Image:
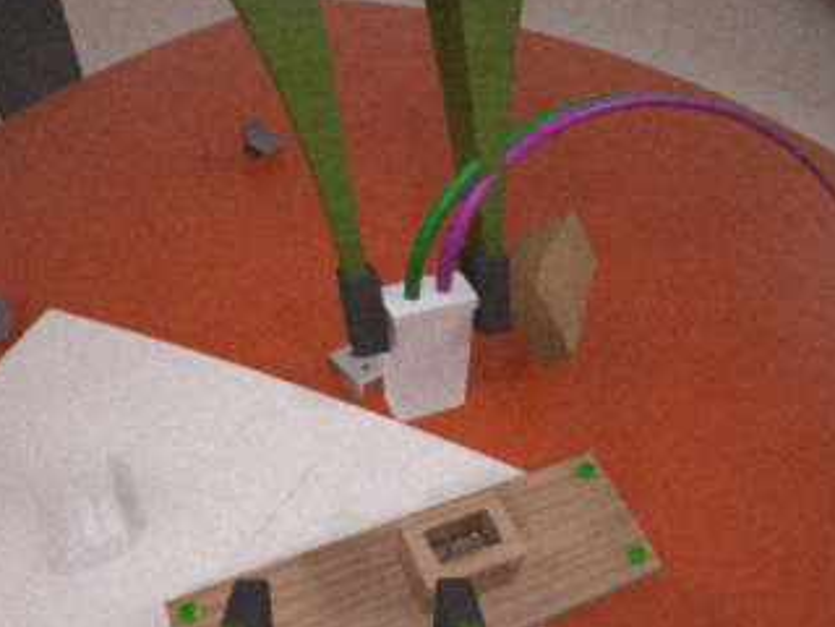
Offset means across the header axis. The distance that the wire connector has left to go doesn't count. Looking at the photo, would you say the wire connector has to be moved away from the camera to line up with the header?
No
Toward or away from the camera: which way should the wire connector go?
Toward the camera
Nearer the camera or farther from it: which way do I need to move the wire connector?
Nearer the camera.
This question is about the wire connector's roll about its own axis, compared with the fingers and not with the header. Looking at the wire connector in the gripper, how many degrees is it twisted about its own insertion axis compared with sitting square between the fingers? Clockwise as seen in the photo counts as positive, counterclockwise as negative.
-7.9°
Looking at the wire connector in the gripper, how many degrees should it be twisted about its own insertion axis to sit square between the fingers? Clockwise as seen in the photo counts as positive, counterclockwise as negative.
7.9°
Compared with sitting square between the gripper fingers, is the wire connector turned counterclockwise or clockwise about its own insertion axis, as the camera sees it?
Counterclockwise
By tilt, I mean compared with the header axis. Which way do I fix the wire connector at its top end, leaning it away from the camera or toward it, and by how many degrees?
Toward the camera, 2.3°
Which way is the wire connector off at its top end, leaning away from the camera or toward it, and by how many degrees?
Away from the camera, 2.3°
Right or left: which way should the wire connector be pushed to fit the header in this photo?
It should be pushed to the right.
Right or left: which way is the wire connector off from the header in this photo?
It's off to the left.
